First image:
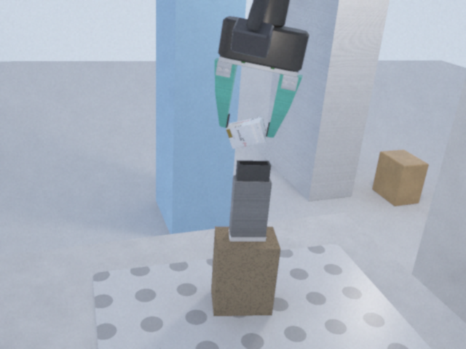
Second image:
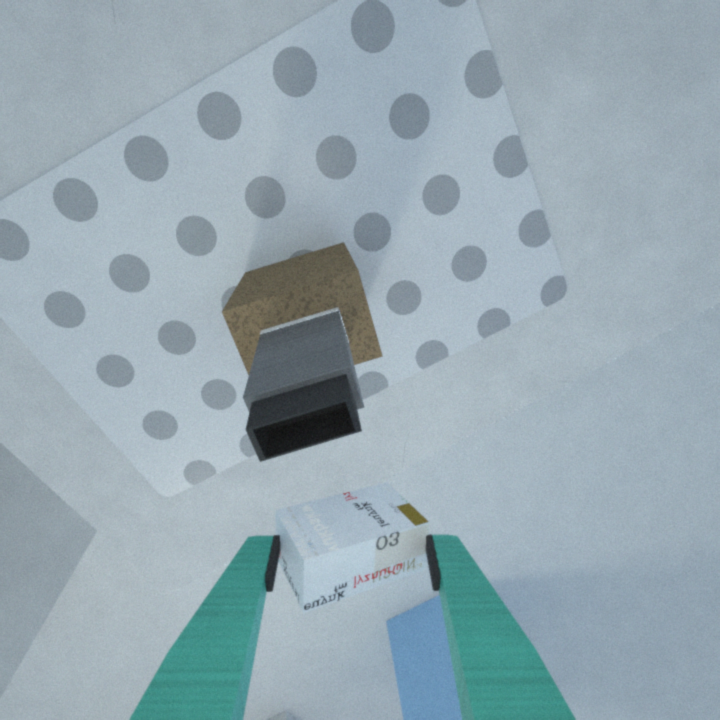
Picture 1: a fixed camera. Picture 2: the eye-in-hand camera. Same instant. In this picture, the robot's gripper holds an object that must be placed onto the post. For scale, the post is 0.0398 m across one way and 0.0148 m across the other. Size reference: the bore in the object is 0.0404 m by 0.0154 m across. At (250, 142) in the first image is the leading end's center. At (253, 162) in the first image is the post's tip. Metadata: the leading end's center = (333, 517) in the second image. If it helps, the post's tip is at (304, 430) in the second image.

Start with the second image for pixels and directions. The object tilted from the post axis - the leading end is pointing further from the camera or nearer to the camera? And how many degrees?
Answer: 6° further
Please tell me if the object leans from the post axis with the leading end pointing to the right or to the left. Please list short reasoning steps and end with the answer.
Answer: Leading end at (333, 517)
20 mm back along its center line: (359, 551)
If it were straight, that would be at (337, 560)
The difference has a component of 22.4 px to the right
At about 3.1 px/mm, that's 22.4 / 3.1 = 7.2 mm
Its tail end leans asin(7.2 / 20) = 21° that way, so its leading end points to the left
Final answer: Left
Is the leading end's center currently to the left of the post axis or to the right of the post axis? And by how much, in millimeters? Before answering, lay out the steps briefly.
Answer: Leading end at (333, 517), post at (304, 430)
Gap along the axis ≈ 15.0 mm
Pushed straight on, it lands at (331, 490)
Its miss has a component of 24.6 px to the right
Scale that way ≈ 2.66 px/mm
Offset = 24.6 / 2.66 = 9.2 mm
Final answer: 9.2 mm right
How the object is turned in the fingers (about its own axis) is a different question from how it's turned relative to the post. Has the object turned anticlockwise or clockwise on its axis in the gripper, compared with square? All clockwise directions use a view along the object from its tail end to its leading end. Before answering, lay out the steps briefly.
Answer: Across its leading end, its midline runs from (275, 533) to (385, 503)
Square in the fingers, that would run from (275, 535) to (385, 501)
So it's rolled about 2° clockwise
Final answer: Clockwise
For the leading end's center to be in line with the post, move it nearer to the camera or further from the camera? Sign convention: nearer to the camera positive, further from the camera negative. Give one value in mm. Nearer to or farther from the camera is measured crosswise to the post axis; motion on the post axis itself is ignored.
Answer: 27.9
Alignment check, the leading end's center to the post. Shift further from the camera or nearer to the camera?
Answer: Nearer
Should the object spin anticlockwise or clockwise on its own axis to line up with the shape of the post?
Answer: Anticlockwise
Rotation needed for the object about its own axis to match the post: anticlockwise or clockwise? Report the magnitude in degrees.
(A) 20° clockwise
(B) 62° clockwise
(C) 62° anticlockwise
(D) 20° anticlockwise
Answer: D
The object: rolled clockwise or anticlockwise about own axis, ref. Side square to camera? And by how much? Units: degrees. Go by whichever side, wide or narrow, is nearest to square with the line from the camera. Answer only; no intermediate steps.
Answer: 31° clockwise
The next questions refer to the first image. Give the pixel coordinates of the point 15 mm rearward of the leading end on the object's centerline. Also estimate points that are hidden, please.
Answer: (246, 131)
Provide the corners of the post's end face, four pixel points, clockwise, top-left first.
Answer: (236, 160), (269, 160), (271, 165), (238, 165)
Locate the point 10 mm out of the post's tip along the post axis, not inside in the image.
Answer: (254, 155)
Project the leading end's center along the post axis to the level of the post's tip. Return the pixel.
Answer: (249, 153)
